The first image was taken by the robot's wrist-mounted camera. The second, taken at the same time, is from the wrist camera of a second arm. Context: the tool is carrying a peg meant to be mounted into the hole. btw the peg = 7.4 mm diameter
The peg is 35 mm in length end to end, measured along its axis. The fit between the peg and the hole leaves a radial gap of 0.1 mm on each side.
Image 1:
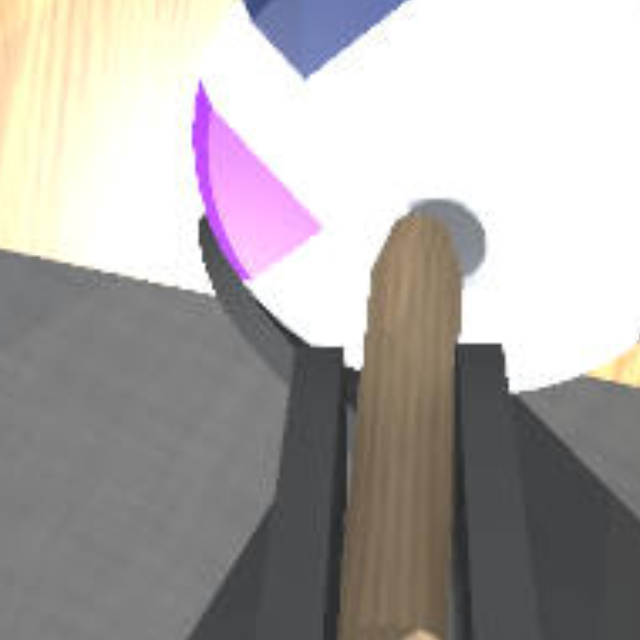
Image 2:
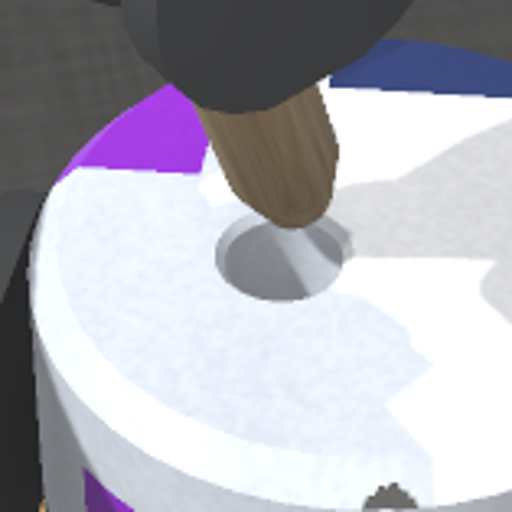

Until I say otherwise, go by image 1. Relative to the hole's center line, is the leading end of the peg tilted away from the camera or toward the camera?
toward
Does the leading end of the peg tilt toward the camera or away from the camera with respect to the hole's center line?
toward
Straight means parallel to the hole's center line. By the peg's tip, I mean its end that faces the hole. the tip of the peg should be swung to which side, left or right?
right
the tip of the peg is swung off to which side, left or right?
left
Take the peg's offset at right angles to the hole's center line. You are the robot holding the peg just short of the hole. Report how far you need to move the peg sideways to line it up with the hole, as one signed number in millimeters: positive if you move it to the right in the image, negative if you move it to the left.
+2.0 mm
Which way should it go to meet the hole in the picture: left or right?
Right
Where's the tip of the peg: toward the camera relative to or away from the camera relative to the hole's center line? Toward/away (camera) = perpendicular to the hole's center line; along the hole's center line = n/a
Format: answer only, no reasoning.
toward
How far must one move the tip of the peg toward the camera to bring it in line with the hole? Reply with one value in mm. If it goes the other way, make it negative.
-2.0
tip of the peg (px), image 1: [419, 232]
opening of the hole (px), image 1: [440, 245]
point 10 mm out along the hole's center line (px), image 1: [424, 310]
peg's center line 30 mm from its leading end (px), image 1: [395, 581]
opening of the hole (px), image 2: [284, 252]
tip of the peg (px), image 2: [297, 197]
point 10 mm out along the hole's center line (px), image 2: [285, 125]
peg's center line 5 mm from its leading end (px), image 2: [280, 154]
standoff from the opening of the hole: 2.2 mm
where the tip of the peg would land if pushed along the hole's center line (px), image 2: [296, 224]
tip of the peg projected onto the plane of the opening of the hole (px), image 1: [423, 219]
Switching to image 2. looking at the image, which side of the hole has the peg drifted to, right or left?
right
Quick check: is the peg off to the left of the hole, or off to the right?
It's off to the right.
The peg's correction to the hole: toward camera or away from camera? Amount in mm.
Toward camera, 2.7 mm.
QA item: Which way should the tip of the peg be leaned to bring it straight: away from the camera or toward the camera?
The tip should be leaned 18° toward the camera.
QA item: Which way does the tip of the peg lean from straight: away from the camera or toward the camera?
The tip leans 18° away from the camera.
